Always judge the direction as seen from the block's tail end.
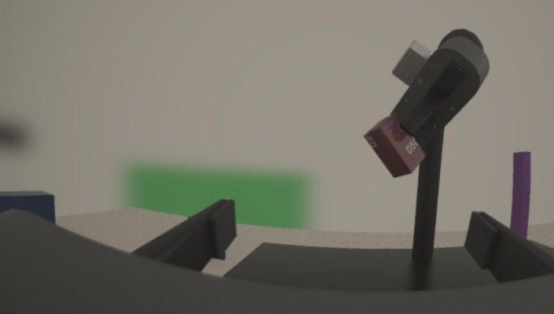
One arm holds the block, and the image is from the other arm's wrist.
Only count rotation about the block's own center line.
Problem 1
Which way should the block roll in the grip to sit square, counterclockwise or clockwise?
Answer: clockwise
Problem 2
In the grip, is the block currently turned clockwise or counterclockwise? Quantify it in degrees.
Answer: 19° counterclockwise
